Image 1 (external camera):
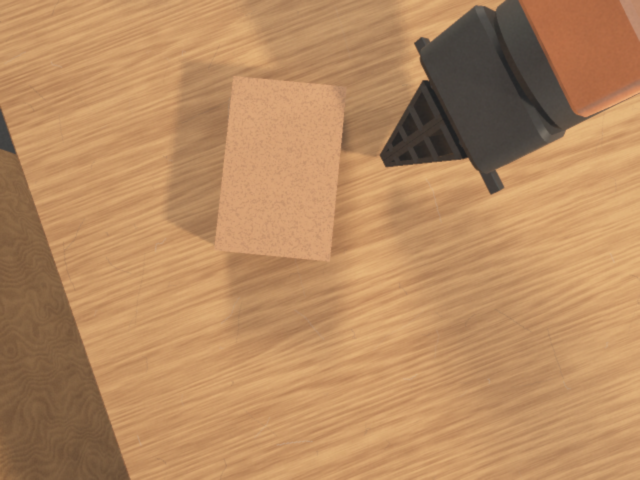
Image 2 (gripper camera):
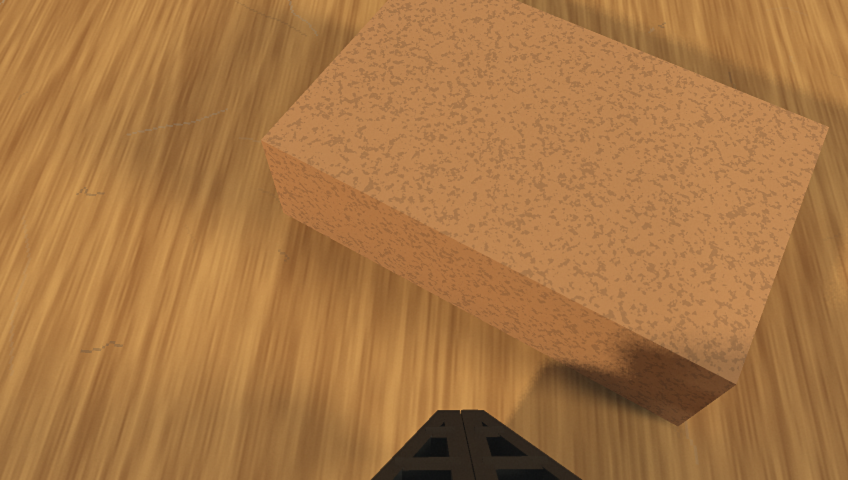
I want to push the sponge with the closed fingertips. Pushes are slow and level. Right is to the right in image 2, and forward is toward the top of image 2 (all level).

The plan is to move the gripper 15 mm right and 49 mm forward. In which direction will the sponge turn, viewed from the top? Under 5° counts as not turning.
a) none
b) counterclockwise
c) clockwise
a

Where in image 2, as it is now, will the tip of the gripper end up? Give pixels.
(517, 232)

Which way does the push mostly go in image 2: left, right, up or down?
up

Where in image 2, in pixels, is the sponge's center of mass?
(538, 172)

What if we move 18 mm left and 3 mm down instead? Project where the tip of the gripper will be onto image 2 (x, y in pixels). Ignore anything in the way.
(367, 447)
